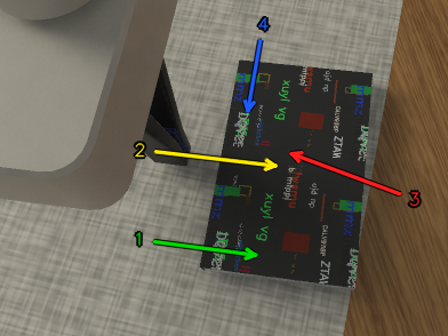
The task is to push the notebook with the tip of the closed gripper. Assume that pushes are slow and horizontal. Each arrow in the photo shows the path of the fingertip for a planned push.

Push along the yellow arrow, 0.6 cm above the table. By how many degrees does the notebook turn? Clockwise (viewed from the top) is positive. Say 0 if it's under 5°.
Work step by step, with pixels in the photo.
The push goes from (156, 151) to (275, 165).
In the photo, it goes mostly right.
The center of mass is at (292, 166).
The push's line passes through the center of mass.
Pushing right, through the center of mass, slides it with almost no turn.
Answer: 0
